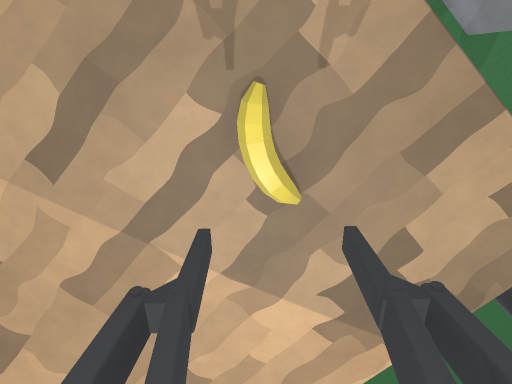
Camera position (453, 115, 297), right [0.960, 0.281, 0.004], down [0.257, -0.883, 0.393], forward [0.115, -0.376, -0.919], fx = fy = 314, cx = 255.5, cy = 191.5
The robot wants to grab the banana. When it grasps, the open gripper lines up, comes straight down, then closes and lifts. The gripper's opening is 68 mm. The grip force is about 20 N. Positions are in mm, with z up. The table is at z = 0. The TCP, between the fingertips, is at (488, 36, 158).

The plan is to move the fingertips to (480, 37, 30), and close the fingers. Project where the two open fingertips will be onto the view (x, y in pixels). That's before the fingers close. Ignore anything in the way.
(221, 160) and (297, 159)

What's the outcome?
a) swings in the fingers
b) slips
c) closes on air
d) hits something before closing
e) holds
c

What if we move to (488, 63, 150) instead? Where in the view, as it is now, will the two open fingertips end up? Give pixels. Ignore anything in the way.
(225, 187) and (359, 185)

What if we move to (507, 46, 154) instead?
(251, 229) and (381, 227)

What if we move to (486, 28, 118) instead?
(213, 216) and (319, 214)

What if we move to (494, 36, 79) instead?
(232, 186) and (323, 184)

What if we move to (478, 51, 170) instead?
(194, 222) and (341, 219)

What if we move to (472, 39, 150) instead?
(185, 219) and (313, 217)

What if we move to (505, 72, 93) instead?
(260, 150) and (362, 148)

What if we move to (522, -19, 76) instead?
(248, 251) and (329, 250)
